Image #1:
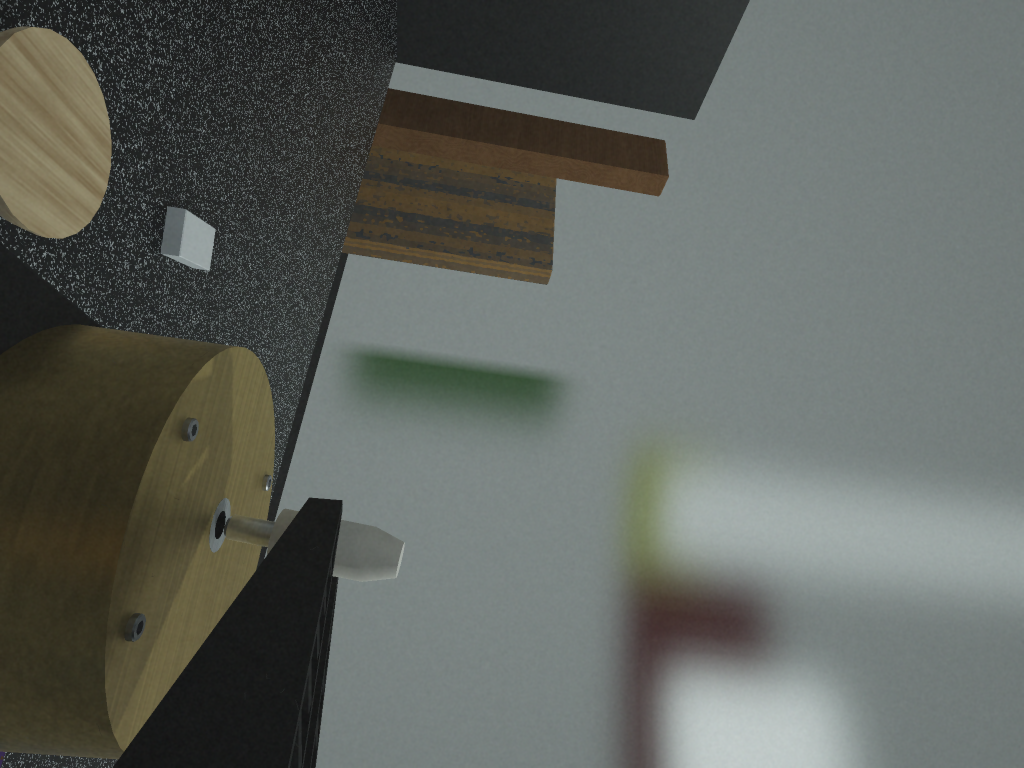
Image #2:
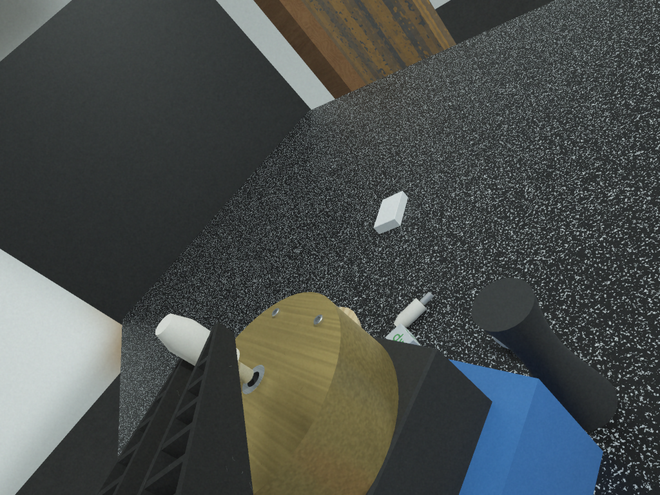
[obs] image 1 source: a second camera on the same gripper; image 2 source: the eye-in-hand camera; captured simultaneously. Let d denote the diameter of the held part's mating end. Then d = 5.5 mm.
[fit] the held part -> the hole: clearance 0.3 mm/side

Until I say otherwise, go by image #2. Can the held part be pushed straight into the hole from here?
No. Tilt the held part's tail end 5° to the far side, pivoting on its tip. Then guide it straight in.

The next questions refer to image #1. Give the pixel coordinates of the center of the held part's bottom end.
[227, 525]

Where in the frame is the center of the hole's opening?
[220, 524]

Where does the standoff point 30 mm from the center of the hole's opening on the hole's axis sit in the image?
[359, 539]

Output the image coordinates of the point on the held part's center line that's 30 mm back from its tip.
[363, 552]

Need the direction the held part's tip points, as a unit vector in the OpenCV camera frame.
[-0.98, -0.21, -0.06]

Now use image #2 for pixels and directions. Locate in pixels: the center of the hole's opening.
[253, 379]

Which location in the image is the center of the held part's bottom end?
[249, 377]

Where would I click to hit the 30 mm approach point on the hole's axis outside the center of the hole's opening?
[188, 335]

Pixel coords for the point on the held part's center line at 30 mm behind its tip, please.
[184, 336]

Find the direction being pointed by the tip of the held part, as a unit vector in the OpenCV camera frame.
[0.61, 0.61, 0.51]

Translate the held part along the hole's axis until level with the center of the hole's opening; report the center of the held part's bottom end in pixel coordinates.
[253, 379]

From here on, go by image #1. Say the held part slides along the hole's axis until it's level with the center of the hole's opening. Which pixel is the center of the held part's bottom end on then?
[219, 525]

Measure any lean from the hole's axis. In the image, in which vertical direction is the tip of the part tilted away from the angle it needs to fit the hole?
Up

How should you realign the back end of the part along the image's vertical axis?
Tilt it up
